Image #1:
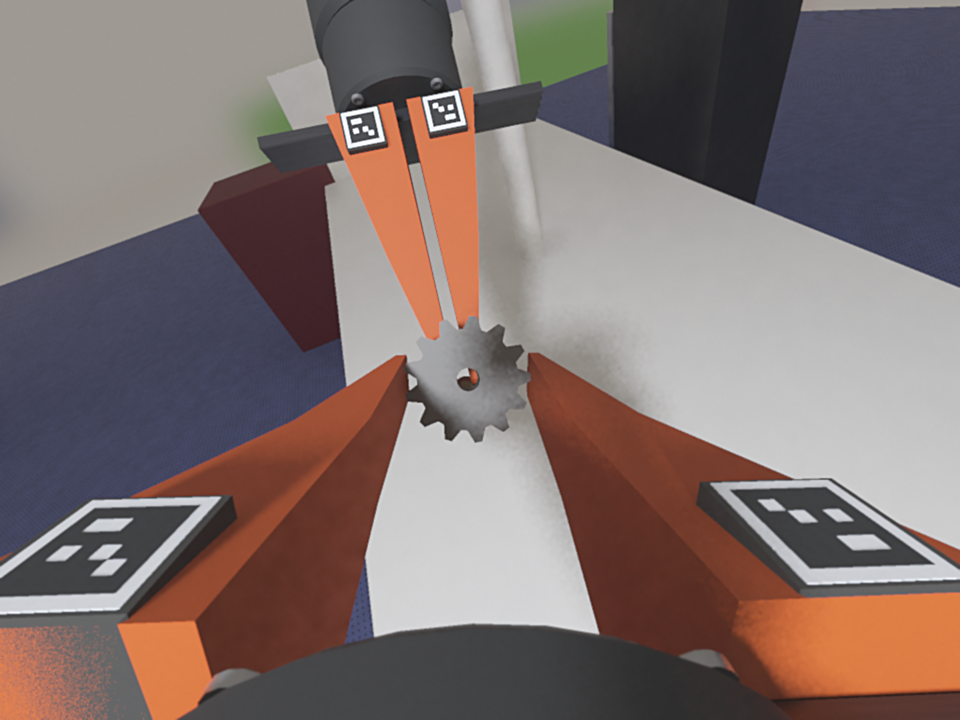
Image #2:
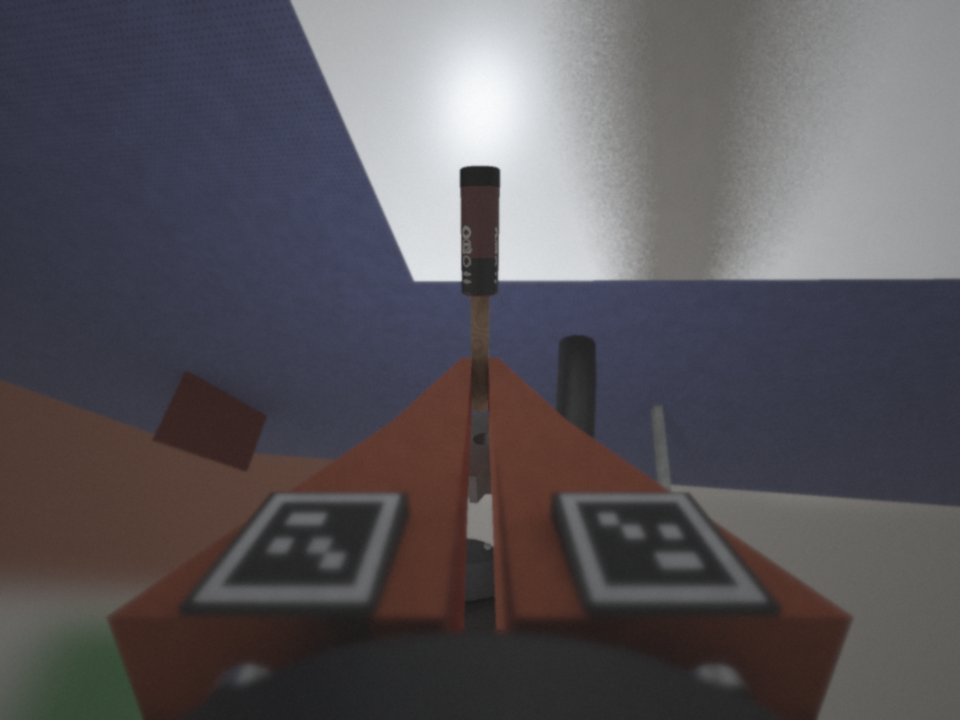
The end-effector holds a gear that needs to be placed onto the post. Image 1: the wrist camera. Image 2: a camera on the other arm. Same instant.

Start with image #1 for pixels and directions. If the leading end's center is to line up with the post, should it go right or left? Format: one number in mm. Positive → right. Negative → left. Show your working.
Leading end at [466, 377], post at [465, 389]
Gap along the axis ≈ 11.9 mm
Pushed straight on, it lands at [466, 378]
Its miss has a component of 0.8 px right
Scale that way ≈ 2.35 px/mm
Offset = 0.8 / 2.35 = 0.3 mm
Answer: -0.3
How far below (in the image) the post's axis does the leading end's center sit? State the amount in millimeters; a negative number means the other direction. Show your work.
Leading end at [466, 377], post at [465, 389]
Gap along the axis ≈ 11.9 mm
Pushed straight on, it lands at [466, 378]
Its miss has a component of 10.9 px toward the top of the picture
Scale that way ≈ 2.36 px/mm
Offset = 10.9 / 2.36 = 4.6 mm
Answer: -4.6
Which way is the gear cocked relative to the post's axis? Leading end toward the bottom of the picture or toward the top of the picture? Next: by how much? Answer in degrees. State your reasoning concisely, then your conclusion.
Leading end at [466, 377]
10 mm back along its center line: [468, 379]
If it were straight, that would be at [466, 377]
The difference has a component of 2.1 px toward the bottom of the picture
At about 2.69 px/mm, that's 2.1 / 2.69 = 0.8 mm
Its rear end leans asin(0.8 / 10) = 5° that way, so its leading end points toward the top of the picture
Answer: 5° up
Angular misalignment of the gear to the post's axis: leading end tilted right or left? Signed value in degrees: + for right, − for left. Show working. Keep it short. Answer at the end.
Leading end at [466, 377]
10 mm back along its center line: [468, 379]
If it were straight, that would be at [466, 377]
The difference has a component of 1.5 px right
At about 2.69 px/mm, that's 1.5 / 2.69 = 0.6 mm
Its rear end leans asin(0.6 / 10) = 3° that way, so its leading end points left
Answer: -3
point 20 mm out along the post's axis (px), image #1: [465, 389]
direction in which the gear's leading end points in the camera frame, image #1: [-0.09, -0.02, 1.00]
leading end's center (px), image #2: [483, 438]
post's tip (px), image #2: [479, 407]
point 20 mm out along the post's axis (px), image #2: [479, 451]
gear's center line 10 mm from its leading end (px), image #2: [484, 459]
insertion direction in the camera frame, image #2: [0.00, -0.95, -0.30]
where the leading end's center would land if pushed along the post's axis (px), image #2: [483, 411]
